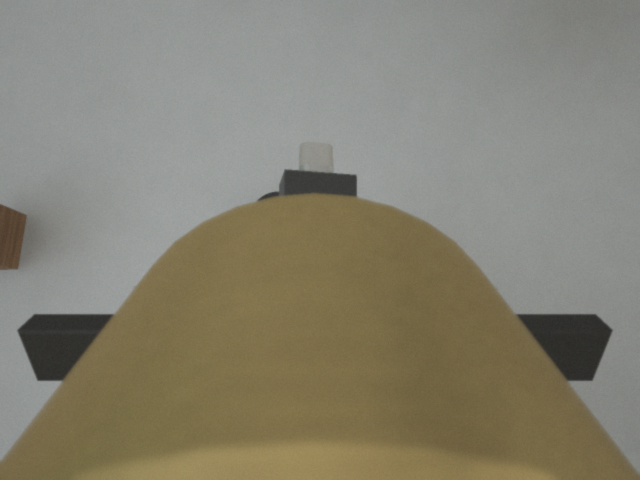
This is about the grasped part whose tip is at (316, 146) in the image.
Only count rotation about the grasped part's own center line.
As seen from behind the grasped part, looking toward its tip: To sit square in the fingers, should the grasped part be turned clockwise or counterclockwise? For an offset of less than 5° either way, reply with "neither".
counterclockwise
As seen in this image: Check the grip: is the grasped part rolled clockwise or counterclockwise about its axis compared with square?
clockwise
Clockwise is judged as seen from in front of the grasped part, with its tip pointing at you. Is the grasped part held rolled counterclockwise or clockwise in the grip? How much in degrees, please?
counterclockwise, 12°
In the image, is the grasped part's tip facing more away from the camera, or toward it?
away
